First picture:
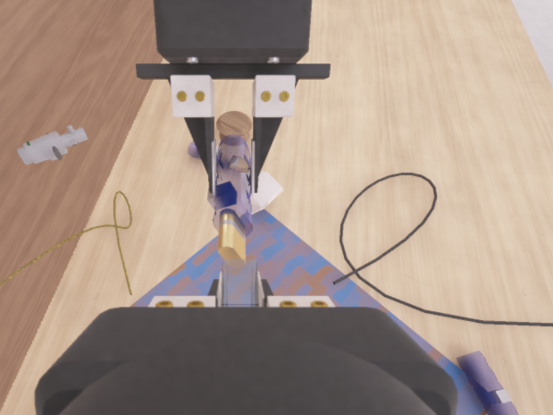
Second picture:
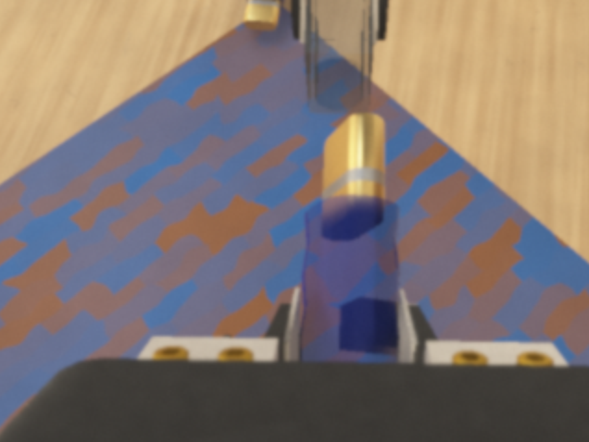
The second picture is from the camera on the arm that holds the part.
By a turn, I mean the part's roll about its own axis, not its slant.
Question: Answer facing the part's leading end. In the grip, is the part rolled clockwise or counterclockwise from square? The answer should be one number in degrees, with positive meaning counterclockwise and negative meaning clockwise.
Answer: 25
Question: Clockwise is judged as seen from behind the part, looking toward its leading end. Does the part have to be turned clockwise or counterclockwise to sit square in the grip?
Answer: counterclockwise
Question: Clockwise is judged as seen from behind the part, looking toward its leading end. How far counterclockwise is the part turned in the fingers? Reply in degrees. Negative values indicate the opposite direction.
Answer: -25
